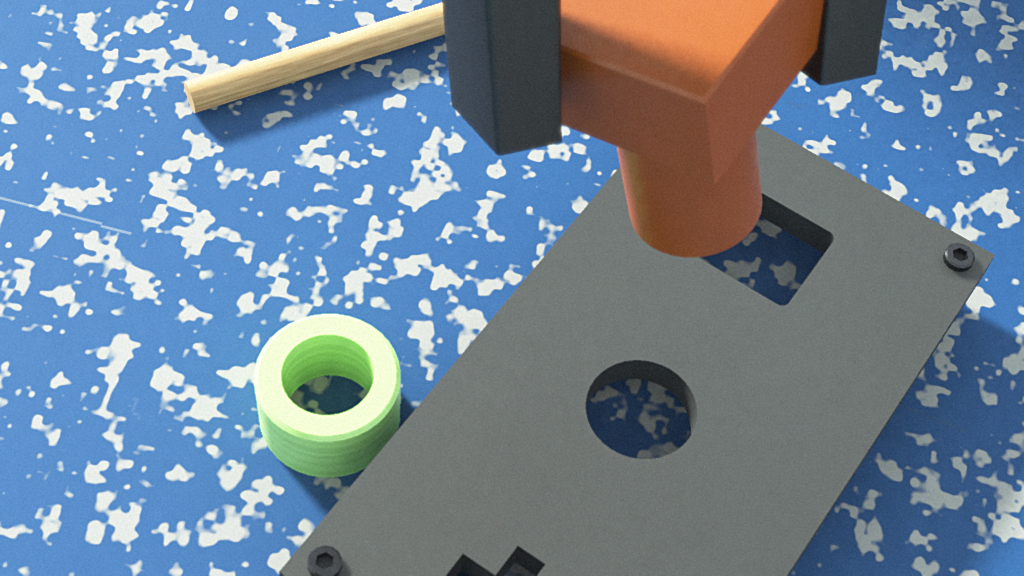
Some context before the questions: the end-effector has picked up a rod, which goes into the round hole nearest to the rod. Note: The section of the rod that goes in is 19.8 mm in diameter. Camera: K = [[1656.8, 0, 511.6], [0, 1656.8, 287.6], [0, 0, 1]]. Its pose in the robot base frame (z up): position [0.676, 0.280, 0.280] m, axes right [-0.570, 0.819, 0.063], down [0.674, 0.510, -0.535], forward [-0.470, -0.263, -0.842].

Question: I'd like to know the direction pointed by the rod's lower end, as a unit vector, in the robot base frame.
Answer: [-0.07, 0.24, -0.97]

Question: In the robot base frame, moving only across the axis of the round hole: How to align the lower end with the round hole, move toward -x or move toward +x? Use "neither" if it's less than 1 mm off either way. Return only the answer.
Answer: neither

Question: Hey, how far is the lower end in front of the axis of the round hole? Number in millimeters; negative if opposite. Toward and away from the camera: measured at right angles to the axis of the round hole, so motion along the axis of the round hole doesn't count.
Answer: 0

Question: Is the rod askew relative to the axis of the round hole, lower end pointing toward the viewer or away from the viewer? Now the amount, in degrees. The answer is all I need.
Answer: toward, 1°

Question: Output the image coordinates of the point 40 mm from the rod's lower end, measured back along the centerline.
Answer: [668, 10]

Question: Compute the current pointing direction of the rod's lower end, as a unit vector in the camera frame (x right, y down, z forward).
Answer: [0.18, 0.60, 0.78]

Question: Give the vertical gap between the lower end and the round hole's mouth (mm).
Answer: 64 mm

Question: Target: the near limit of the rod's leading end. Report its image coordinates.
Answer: [681, 256]

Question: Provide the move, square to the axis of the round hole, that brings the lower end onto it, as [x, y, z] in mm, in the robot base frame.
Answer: [-0.2, 0.1, 0.0]

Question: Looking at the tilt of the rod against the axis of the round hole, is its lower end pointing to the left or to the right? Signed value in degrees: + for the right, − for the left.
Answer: 15

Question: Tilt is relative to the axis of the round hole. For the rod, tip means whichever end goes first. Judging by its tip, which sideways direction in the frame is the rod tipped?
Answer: Right

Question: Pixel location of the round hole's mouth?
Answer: [641, 408]

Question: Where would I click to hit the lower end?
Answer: [695, 205]
